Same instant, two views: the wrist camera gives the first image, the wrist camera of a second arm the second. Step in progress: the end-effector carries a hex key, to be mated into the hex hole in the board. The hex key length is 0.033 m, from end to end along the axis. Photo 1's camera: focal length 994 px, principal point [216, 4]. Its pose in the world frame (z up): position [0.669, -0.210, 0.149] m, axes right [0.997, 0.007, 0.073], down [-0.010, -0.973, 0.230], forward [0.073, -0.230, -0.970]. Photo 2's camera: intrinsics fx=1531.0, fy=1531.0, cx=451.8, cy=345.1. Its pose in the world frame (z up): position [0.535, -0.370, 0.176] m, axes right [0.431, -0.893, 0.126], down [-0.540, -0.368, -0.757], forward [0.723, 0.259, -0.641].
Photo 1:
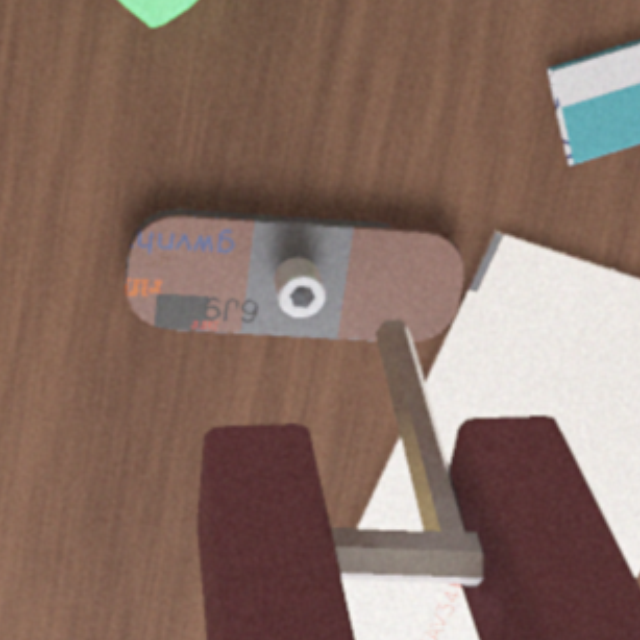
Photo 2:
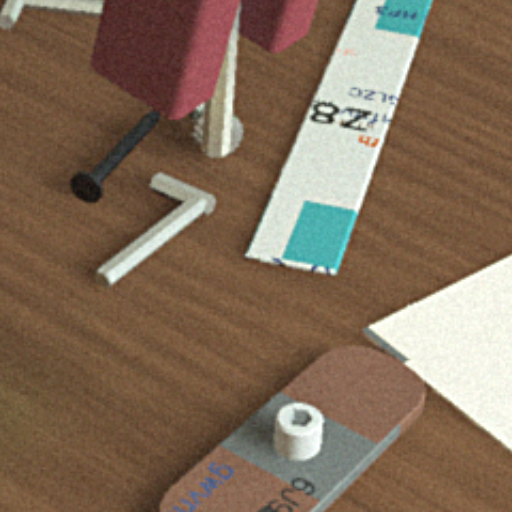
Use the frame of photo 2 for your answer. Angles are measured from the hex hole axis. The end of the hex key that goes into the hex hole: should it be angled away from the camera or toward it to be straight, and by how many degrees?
Toward the camera, 6°
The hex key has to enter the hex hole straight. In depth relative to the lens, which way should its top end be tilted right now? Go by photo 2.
Away from the lens
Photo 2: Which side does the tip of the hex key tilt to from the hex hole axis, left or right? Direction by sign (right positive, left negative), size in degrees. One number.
-2
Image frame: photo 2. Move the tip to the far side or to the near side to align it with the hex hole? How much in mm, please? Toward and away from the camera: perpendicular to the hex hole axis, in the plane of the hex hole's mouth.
Near side, 12.1 mm
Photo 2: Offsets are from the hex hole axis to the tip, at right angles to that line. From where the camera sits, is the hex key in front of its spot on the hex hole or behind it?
behind
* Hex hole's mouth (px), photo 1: [302, 296]
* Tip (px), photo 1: [392, 332]
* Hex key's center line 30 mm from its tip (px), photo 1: [451, 552]
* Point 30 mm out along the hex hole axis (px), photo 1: [339, 417]
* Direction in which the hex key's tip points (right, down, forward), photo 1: [0.00, -0.30, 0.95]
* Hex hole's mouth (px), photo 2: [299, 417]
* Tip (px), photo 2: [215, 150]
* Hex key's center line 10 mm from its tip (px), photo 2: [219, 95]
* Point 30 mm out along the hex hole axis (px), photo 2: [312, 268]
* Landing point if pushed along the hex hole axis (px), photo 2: [208, 362]
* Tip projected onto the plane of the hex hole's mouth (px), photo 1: [326, 184]
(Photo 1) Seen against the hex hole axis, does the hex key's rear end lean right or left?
Left
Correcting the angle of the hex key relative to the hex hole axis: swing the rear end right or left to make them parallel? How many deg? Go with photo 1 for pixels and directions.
Right, 6°
